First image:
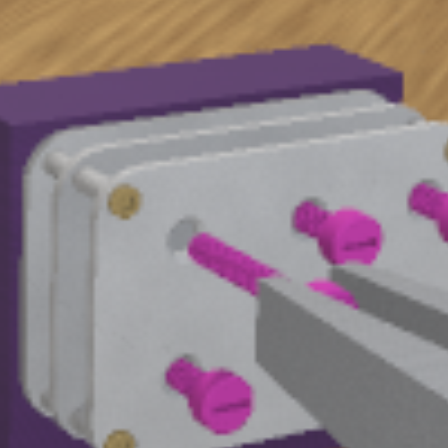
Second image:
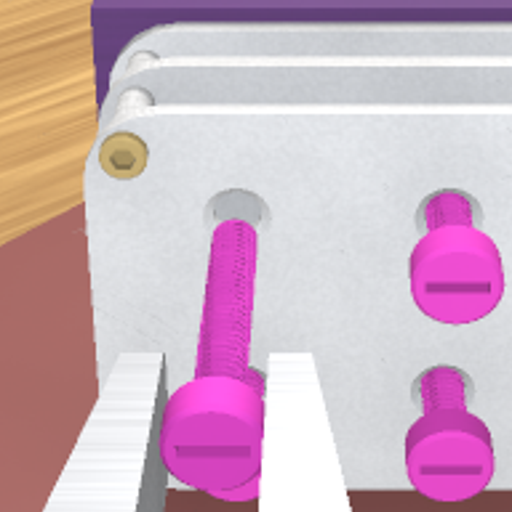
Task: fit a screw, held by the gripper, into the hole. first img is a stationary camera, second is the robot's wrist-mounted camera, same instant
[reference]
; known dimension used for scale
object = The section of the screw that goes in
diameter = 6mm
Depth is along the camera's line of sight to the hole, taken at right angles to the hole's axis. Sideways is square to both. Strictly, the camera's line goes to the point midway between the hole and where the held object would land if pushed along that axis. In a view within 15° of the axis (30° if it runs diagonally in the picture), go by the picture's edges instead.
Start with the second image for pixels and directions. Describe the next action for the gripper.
It's lined up and straight, so slide it straight in.
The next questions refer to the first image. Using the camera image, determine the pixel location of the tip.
(200, 247)
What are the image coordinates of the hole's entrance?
(187, 239)
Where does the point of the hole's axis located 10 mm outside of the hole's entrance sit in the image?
(215, 255)
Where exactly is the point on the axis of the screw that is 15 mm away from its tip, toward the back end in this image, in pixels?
(244, 271)
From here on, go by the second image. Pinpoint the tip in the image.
(235, 237)
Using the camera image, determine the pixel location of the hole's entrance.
(236, 218)
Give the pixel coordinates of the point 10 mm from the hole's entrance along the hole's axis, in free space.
(232, 258)
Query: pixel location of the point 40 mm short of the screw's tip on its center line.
(215, 431)
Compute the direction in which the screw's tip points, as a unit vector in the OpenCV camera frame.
[0.00, -0.44, 0.90]
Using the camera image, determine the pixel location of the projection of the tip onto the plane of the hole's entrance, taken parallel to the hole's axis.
(237, 218)
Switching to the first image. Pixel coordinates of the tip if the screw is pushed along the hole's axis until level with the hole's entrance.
(187, 240)
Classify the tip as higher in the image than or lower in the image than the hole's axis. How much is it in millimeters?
Lower, 0.1 mm
